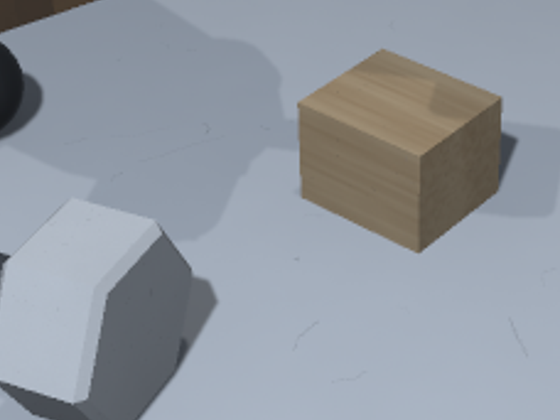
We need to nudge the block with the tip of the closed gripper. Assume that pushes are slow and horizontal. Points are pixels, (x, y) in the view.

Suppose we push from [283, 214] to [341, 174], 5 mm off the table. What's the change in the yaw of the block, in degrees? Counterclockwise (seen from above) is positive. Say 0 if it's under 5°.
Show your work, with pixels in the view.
In the view, it goes mostly right.
The center of mass is at [400, 148]. Projected to the push's height, it's at [399, 183].
The push's line passes above the center of mass.
Pushing right, above the center of mass, turns it clockwise.
Answer: -35
